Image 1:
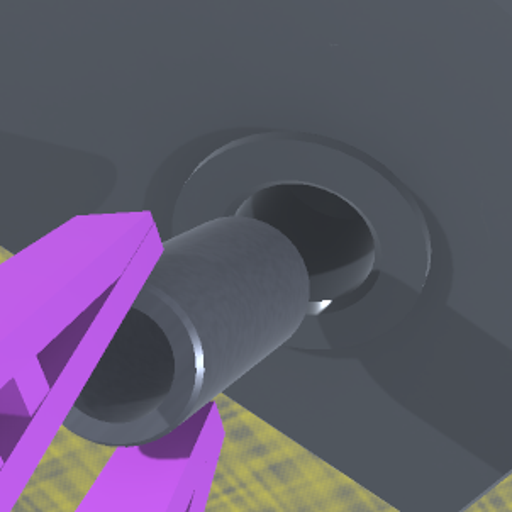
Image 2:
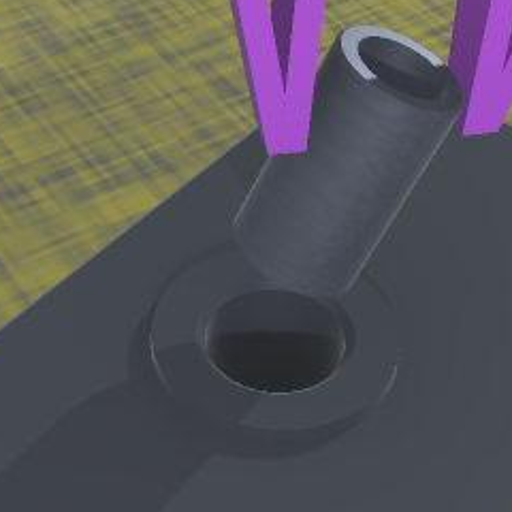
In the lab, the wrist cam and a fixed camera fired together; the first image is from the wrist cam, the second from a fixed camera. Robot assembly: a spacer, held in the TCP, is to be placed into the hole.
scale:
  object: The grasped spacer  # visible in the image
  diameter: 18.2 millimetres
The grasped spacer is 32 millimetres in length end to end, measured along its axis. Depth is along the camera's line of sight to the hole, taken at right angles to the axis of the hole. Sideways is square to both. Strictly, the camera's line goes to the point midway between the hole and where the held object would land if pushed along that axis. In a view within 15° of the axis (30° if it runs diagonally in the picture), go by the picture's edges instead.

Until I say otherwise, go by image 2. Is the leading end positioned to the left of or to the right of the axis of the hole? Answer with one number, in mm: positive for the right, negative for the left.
+1.4
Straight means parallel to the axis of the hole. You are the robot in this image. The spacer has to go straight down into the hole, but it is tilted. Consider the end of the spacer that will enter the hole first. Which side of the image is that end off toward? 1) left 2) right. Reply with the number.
1
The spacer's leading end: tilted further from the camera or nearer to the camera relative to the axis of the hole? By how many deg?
nearer, 7°
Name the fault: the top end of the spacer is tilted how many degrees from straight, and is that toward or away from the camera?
7 degrees away from the camera
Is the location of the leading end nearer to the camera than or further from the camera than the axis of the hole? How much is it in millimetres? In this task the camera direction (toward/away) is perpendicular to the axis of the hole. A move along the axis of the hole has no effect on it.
further, 4.5 mm
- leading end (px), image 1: (238, 286)
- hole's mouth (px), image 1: (300, 249)
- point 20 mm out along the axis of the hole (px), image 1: (253, 342)
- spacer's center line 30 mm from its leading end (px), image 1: (121, 358)
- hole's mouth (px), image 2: (275, 332)
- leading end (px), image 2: (294, 249)
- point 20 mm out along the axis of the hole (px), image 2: (285, 226)
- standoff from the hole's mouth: 11.9 mm
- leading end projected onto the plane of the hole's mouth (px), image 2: (288, 310)
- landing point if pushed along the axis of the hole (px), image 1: (267, 234)
